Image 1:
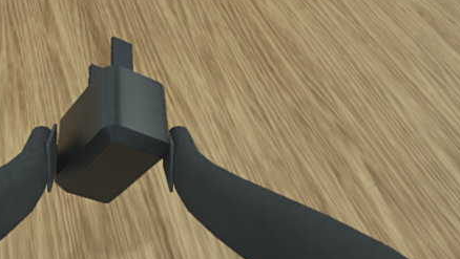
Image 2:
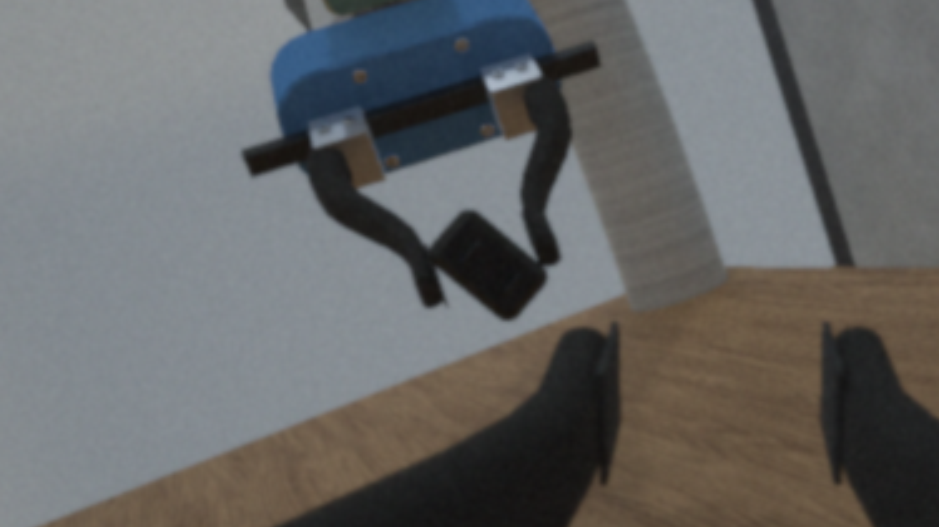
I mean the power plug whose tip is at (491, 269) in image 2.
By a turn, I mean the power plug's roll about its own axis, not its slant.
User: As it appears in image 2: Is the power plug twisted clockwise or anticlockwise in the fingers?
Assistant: Anticlockwise
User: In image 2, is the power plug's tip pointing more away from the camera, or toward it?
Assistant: Toward
